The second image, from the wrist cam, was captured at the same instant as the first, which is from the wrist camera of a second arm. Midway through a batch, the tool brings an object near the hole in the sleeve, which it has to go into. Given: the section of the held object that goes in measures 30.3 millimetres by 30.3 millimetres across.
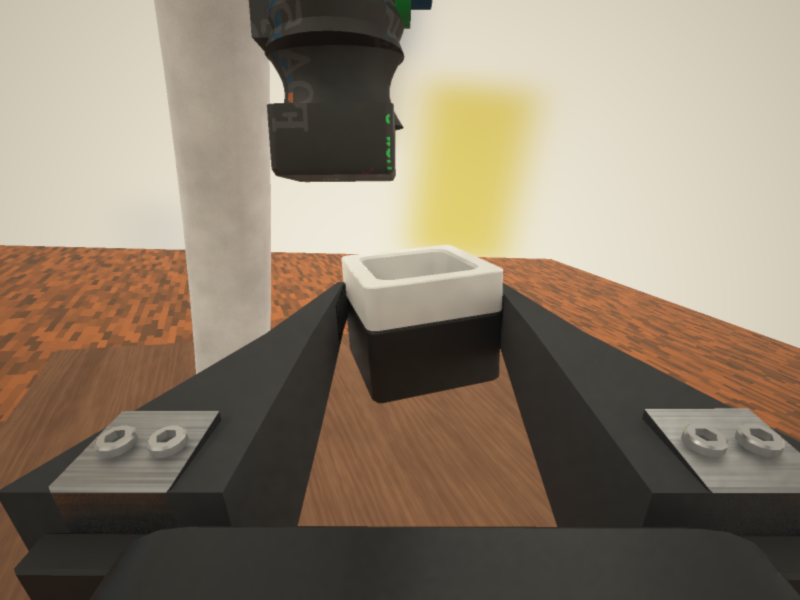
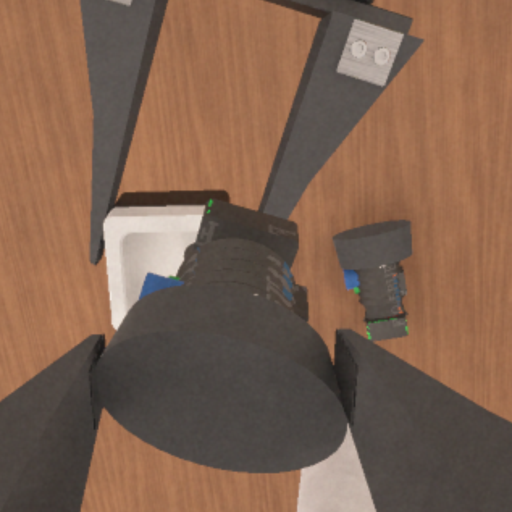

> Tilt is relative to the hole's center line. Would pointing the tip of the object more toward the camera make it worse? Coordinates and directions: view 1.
Yes

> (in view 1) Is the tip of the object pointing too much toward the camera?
Yes

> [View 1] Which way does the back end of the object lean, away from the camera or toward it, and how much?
Away from the camera, 6.4 degrees.

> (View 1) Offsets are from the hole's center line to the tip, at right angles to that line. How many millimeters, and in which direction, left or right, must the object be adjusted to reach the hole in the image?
21.8 mm, right

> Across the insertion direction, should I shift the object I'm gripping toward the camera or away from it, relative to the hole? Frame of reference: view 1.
I should shift it away from the camera.

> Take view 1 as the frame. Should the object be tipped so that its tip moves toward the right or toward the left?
Its tip should move toward the right.

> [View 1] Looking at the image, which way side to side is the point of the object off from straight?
Left
